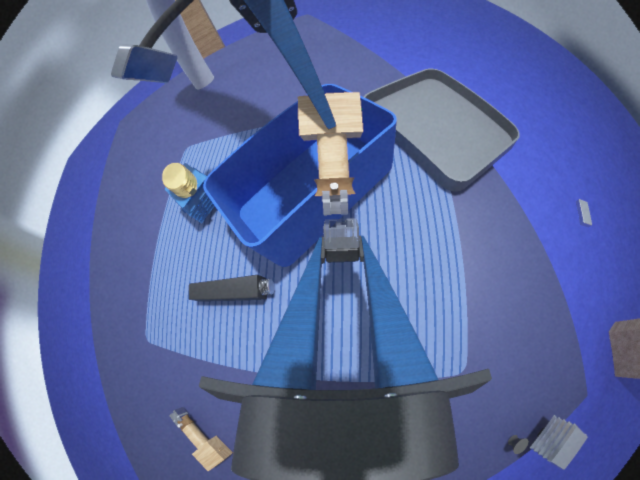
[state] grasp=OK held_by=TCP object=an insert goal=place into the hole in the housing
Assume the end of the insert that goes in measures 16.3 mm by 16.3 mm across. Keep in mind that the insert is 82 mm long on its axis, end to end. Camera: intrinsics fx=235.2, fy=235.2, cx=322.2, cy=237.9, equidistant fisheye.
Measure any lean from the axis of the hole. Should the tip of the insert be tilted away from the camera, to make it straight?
Yes
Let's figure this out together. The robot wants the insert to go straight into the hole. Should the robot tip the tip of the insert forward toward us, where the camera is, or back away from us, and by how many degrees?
Back away from us, 8 degrees.
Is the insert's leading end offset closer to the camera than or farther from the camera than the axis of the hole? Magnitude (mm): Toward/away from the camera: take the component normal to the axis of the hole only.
Hard to tell from this view: probably between 4.0 mm closer and 6.0 mm farther. A closer look or another angle would help.
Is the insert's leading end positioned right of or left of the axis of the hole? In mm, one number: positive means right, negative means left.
-3.1
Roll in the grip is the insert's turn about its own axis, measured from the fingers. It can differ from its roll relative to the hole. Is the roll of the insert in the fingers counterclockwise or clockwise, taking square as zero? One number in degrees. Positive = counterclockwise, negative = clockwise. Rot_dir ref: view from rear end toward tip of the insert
0
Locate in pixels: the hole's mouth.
[341, 223]
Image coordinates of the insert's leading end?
[336, 213]
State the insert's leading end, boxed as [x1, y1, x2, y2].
[324, 211, 347, 215]
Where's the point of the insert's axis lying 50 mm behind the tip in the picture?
[331, 141]
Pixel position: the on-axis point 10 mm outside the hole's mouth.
[340, 209]
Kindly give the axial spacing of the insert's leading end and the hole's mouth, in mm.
7.3 mm
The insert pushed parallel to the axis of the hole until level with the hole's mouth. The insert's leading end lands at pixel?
[336, 223]
